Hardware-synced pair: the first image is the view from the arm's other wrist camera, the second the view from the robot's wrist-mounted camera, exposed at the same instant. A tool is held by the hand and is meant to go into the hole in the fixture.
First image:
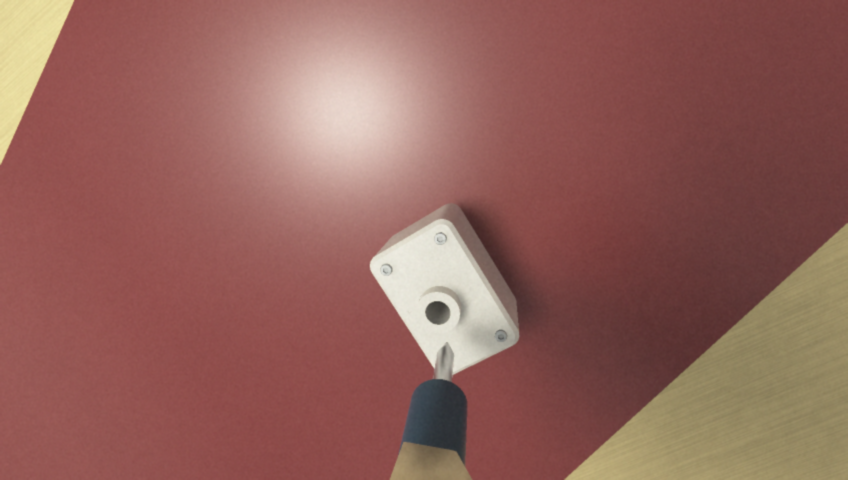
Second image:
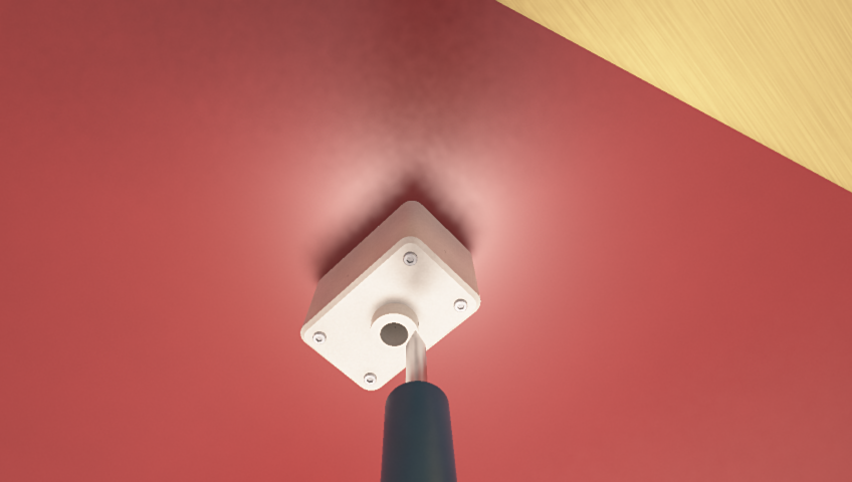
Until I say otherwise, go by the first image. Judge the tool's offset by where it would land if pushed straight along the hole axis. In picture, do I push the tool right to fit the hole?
No

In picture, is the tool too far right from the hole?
Yes

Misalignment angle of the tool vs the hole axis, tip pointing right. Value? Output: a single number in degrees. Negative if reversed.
-2.6

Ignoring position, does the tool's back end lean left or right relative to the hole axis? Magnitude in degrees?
Right, 2.6°

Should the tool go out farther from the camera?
No

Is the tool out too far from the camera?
Yes
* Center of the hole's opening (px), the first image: [437, 312]
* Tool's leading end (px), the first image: [447, 342]
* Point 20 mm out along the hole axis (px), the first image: [429, 340]
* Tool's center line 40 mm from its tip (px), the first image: [436, 425]
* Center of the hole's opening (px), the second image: [394, 334]
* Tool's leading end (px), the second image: [415, 331]
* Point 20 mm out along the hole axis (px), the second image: [390, 379]
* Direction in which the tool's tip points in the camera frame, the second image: [-0.03, -0.37, 0.93]
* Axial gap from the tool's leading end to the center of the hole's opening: 6 mm
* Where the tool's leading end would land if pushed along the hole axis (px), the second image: [415, 319]
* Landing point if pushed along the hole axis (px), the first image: [449, 334]

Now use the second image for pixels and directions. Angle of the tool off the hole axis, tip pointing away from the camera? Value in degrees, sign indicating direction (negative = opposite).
2.6

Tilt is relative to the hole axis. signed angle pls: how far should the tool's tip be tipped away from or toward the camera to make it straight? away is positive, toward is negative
-2.6°

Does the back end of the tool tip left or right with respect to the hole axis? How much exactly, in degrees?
Right, 1.1°
